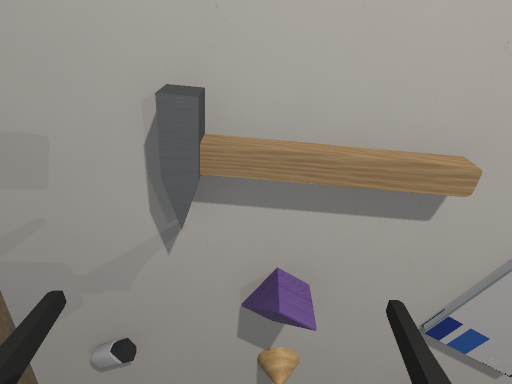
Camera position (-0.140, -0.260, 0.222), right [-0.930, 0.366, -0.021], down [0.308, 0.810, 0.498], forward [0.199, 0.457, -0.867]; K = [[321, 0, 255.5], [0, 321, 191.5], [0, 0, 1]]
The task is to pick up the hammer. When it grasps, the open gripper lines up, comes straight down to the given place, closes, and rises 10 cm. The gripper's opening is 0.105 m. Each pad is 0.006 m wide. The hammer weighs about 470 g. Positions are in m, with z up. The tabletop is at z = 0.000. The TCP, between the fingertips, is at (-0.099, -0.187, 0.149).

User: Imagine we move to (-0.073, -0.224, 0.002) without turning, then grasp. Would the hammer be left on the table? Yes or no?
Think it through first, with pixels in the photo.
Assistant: Open fingertips: (115, 103) and (268, 107)
Their height above the table: 0.002 m
Way in: clear.
The fingers overlap it by 0.024 m from their tips.
Width at the pads: 0.026 m
Once gripped, the pads press on it about 5° from head-on.
Weight: about 470 g
Center of mass: (201, 151), 0.032 m horizontally from the middle of where it's gripped
The pads can hold that.
Answer: No
